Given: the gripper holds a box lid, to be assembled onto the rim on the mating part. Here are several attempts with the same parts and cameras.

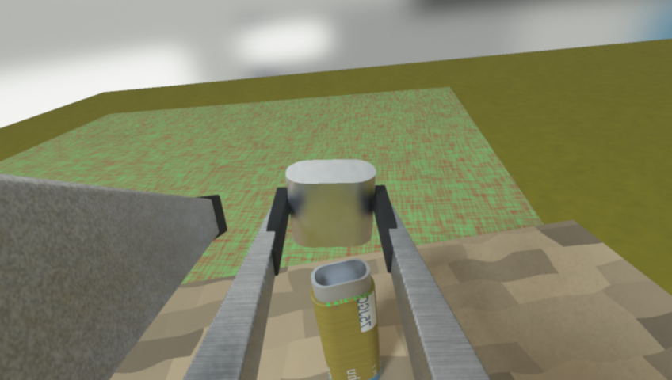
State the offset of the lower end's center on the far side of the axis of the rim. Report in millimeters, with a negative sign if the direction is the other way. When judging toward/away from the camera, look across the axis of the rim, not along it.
-11.8
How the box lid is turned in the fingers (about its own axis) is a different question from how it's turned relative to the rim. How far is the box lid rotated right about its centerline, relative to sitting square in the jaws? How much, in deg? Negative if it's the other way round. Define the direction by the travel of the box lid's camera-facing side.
0
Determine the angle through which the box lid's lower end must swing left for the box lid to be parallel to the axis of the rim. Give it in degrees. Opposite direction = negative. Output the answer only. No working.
-6
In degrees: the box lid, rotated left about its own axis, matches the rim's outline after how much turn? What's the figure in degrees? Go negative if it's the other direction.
-9
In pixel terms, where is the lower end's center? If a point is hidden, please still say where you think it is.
(332, 232)

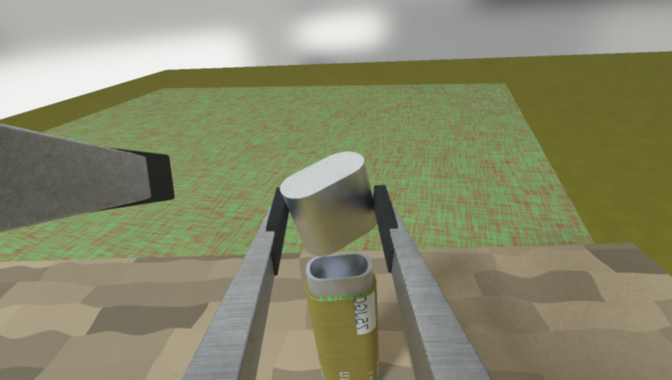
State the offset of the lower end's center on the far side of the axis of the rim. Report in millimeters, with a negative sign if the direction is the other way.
0.6
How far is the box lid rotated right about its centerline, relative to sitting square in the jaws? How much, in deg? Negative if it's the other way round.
28
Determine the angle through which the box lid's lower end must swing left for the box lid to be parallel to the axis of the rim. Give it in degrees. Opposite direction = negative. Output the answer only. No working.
10
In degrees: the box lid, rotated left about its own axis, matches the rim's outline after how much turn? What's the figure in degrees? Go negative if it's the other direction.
28
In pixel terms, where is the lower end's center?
(341, 230)

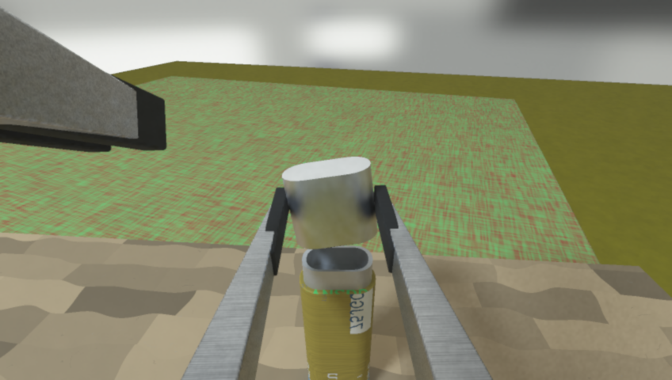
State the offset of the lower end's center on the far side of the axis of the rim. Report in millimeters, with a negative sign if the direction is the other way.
2.5
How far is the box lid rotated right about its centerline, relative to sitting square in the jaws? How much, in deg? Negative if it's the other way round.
0
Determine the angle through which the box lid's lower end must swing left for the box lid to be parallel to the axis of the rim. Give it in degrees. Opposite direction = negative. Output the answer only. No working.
8
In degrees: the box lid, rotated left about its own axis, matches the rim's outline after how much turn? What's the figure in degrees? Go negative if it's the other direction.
2
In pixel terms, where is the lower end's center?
(336, 233)

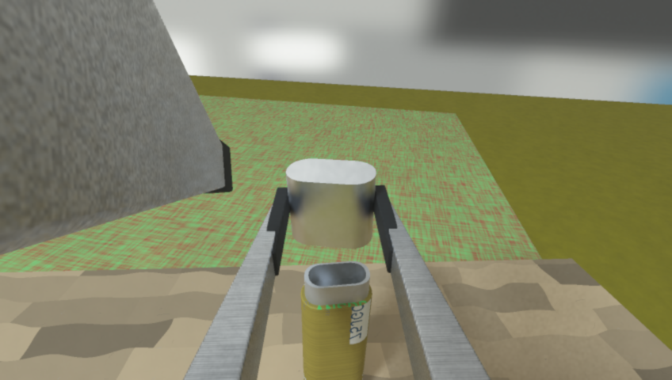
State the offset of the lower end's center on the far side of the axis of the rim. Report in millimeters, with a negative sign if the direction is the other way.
-0.5
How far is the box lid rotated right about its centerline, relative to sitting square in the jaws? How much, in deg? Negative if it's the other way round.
-10
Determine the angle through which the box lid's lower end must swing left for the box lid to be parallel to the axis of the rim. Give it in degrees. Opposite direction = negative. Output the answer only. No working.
2
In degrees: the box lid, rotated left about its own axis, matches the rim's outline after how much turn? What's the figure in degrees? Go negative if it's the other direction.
-17
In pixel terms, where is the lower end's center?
(332, 232)

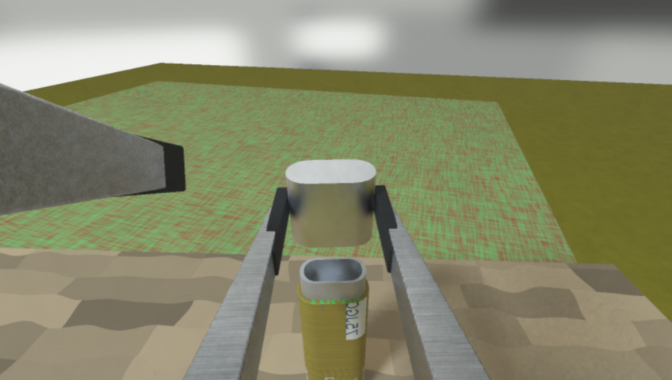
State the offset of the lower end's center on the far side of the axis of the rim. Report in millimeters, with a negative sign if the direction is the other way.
0.0
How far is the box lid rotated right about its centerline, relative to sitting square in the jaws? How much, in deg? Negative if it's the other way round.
0
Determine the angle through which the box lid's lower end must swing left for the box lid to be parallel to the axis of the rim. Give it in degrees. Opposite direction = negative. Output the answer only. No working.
0
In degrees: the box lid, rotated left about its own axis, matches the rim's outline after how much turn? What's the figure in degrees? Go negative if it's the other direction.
0
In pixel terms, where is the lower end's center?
(332, 232)
